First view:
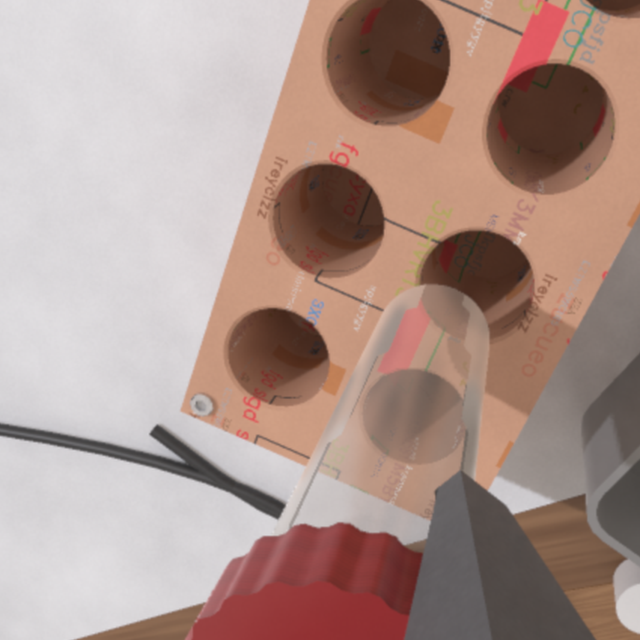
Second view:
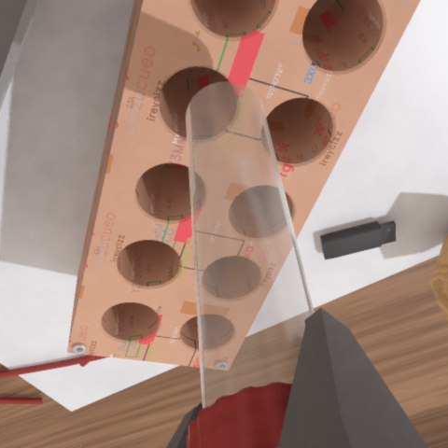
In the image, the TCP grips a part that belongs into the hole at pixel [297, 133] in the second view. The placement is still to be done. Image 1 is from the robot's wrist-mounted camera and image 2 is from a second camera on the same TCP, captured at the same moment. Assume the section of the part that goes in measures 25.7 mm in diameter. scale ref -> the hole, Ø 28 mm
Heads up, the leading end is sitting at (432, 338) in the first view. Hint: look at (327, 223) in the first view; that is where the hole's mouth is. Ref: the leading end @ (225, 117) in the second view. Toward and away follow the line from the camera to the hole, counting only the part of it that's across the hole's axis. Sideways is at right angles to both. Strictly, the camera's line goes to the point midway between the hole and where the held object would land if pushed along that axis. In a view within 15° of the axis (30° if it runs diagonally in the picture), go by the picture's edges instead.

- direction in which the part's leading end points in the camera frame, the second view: [-0.11, -0.72, 0.68]
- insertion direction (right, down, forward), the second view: [-0.13, -0.69, 0.71]
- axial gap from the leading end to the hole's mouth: 20.9 mm
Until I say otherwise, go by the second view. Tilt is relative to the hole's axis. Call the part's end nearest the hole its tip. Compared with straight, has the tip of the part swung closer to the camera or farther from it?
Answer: closer
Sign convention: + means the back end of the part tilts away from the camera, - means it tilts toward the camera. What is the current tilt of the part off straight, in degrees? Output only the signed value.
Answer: +2
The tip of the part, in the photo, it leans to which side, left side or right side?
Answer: right
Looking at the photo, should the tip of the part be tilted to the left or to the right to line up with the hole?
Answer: To the left.
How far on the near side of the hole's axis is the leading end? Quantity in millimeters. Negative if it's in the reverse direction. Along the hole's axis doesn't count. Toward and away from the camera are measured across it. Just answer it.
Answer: 26.9
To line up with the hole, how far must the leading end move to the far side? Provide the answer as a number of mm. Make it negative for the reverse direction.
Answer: 26.9
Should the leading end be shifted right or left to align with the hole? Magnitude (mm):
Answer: right, 22.5 mm
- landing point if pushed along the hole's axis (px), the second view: (219, 89)
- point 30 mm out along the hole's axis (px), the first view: (296, 257)
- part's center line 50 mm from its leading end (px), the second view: (240, 216)
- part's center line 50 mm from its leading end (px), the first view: (406, 426)
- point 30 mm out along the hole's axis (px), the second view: (314, 177)
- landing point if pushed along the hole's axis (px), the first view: (442, 308)
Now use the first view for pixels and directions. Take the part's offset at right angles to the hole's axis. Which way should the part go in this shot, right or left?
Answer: It should go left.
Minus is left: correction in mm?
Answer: -34.9 mm
